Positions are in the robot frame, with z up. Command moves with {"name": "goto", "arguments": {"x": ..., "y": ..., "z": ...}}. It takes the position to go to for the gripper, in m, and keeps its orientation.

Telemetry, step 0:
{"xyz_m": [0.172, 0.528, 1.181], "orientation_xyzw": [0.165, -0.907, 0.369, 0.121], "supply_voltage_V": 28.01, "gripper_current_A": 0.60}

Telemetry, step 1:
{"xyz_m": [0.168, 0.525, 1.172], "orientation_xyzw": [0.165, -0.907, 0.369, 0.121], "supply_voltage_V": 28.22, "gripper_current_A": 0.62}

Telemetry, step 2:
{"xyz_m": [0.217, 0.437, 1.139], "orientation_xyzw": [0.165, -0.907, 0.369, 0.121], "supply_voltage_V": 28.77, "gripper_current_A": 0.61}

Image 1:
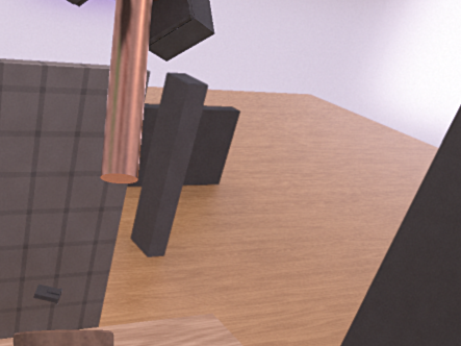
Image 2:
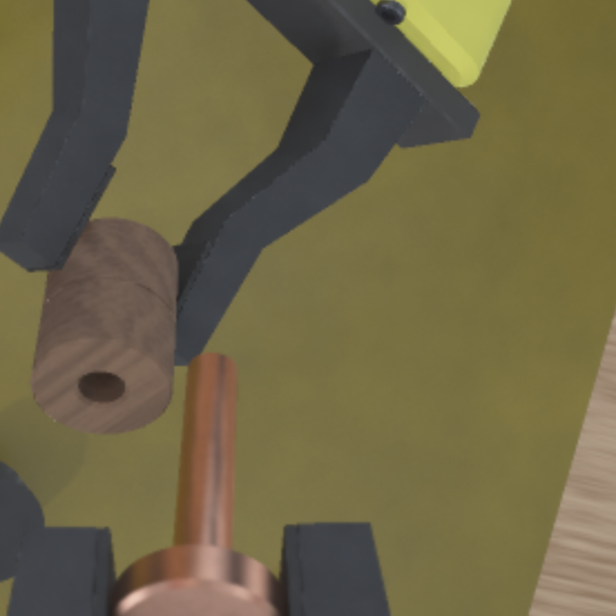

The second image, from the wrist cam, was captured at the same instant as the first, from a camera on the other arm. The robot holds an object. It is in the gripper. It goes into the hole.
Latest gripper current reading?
0.61 A

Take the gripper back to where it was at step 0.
{"name": "goto", "arguments": {"x": 0.172, "y": 0.528, "z": 1.181}}

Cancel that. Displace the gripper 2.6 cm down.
{"name": "goto", "arguments": {"x": 0.217, "y": 0.437, "z": 1.113}}
